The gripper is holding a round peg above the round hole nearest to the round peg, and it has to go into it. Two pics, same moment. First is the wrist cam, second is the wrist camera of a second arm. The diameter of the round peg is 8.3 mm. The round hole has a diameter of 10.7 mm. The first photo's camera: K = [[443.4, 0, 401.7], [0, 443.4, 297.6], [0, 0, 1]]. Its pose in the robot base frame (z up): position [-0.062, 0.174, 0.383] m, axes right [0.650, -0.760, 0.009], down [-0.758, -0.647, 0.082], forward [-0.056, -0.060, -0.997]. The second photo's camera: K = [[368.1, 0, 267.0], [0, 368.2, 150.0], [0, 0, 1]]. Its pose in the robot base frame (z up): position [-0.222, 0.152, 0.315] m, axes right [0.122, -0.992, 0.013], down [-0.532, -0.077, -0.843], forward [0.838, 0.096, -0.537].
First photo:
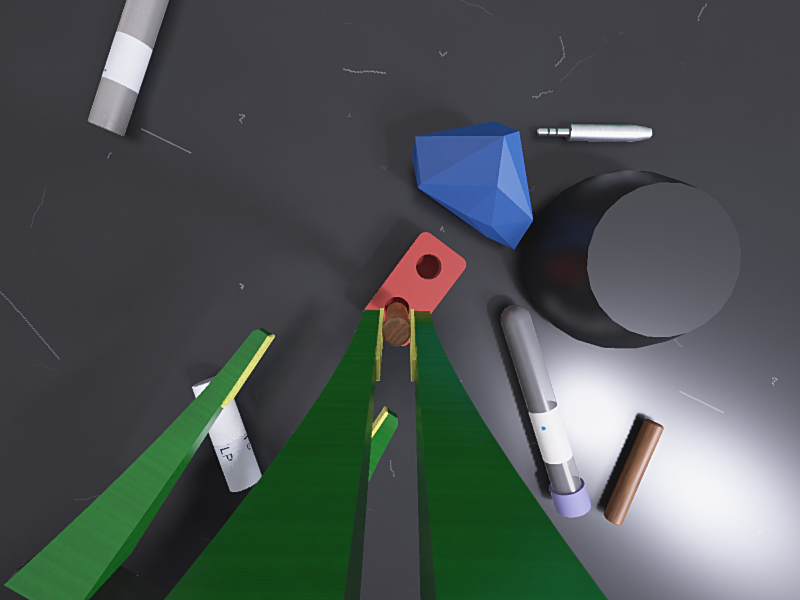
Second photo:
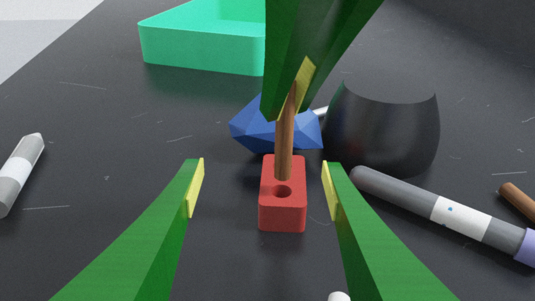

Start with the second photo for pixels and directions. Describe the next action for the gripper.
It's lined up and straight, so guide it straight in.
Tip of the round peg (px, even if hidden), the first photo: (396, 312)
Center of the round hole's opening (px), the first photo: (396, 309)
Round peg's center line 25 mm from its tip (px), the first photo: (396, 320)
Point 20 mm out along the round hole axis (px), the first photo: (396, 315)
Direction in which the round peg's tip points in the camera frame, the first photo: [-0.01, -0.08, 1.00]
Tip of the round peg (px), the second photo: (282, 176)
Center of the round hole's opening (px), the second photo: (281, 191)
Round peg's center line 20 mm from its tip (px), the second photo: (283, 141)
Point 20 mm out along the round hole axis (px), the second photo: (282, 157)
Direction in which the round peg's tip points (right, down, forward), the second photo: [-0.01, 0.84, 0.54]
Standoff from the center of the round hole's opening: 9.0 mm
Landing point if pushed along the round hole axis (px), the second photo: (281, 191)
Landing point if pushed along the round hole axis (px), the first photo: (397, 310)
